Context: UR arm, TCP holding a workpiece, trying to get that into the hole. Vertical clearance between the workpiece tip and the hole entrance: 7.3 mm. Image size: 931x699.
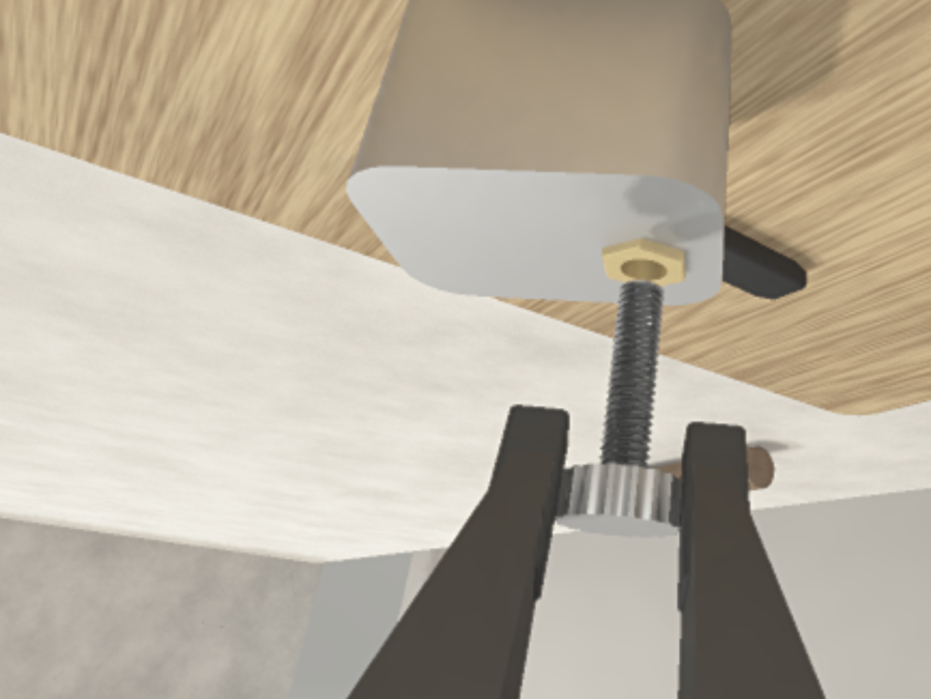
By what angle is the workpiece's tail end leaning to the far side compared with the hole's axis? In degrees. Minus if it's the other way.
0

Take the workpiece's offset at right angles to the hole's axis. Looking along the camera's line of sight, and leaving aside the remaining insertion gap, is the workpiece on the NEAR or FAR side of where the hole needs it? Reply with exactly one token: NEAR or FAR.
NEAR

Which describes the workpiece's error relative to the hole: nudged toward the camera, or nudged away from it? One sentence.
It's nudged toward the camera.

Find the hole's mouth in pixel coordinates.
(643, 270)

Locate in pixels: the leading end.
(642, 288)

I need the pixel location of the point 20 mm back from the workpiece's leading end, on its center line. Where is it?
(630, 401)

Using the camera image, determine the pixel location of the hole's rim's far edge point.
(642, 280)

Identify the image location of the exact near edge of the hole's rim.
(645, 259)

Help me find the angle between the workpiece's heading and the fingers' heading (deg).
26

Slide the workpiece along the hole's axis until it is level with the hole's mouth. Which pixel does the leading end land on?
(646, 251)
